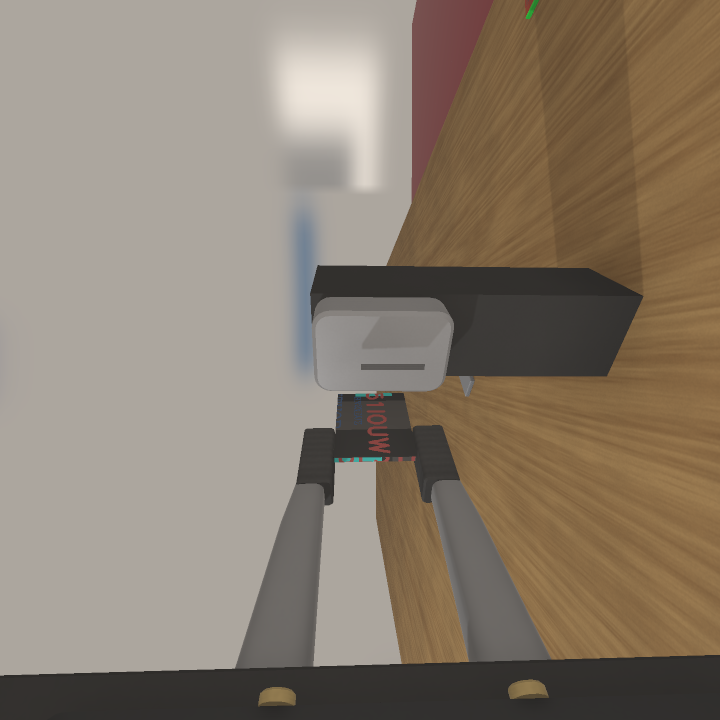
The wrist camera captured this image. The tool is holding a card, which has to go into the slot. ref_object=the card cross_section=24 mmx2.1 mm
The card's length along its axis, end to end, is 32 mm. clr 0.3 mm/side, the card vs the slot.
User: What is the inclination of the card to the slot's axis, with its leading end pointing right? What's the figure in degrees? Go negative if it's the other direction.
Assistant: 0
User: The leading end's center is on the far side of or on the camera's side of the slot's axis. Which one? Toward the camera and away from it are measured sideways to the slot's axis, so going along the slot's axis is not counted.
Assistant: Far side
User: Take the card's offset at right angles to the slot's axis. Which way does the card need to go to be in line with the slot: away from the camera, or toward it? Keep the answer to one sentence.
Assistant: It needs to go toward the camera.
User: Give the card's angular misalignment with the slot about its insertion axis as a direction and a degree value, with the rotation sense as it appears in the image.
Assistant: anticlockwise 2 deg
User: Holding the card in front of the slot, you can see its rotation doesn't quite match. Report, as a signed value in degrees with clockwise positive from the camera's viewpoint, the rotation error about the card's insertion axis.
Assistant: -2 degrees
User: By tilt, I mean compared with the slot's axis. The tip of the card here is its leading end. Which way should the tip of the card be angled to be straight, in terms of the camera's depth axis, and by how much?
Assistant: Toward the camera, 2°
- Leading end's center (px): (370, 395)
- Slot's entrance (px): (392, 367)
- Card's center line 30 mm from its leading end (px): (375, 454)
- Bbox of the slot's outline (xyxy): [361, 363, 425, 370]
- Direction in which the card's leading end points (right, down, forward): [-0.01, -0.48, 0.88]
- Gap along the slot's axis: 10.7 mm
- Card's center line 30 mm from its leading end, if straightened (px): (376, 457)
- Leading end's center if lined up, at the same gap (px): (396, 383)
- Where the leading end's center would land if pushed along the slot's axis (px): (369, 379)
